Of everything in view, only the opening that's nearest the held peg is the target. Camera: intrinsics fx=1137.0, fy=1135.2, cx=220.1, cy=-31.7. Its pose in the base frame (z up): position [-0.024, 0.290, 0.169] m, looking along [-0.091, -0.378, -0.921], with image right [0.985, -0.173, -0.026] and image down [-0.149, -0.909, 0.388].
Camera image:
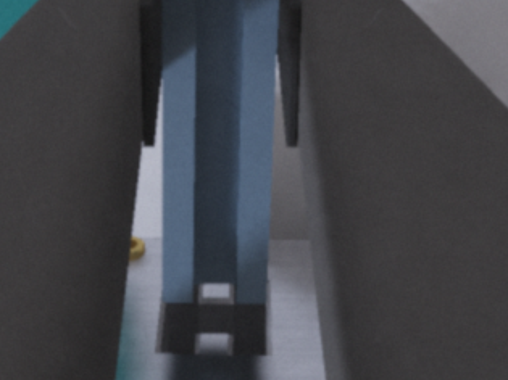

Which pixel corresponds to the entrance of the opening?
(215, 315)
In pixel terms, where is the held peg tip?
(214, 271)
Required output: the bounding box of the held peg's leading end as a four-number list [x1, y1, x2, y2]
[162, 241, 266, 303]
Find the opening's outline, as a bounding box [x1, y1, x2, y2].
[160, 281, 267, 351]
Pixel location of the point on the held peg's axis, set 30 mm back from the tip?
(218, 84)
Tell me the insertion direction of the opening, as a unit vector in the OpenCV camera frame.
[0.00, 0.92, 0.39]
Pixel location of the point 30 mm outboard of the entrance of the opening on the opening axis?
(214, 138)
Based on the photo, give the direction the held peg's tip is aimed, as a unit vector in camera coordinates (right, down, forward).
[-0.02, 0.93, 0.36]
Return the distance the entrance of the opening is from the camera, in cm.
17.4 cm
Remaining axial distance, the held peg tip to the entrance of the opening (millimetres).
8.0 mm
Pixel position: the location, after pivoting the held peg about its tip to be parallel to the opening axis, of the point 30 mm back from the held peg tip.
(214, 87)
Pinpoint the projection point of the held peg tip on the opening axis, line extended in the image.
(215, 270)
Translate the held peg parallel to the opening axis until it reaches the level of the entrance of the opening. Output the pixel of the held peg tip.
(214, 315)
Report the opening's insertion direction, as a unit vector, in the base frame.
[-0.17, -0.98, 0.00]
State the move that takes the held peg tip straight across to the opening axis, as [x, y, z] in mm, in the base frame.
[0.1, 0.0, -0.1]
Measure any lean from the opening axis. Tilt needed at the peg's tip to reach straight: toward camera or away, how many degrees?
Away, 2°
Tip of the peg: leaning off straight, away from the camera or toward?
Toward
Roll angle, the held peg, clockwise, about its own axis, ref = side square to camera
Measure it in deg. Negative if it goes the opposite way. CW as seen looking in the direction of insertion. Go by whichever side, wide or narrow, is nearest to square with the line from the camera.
0
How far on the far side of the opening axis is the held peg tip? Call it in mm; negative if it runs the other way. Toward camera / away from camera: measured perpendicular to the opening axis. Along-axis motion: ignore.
-0.1
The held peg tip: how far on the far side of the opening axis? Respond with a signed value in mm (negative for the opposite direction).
-0.1
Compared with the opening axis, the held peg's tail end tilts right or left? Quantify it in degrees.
right, 1 degree
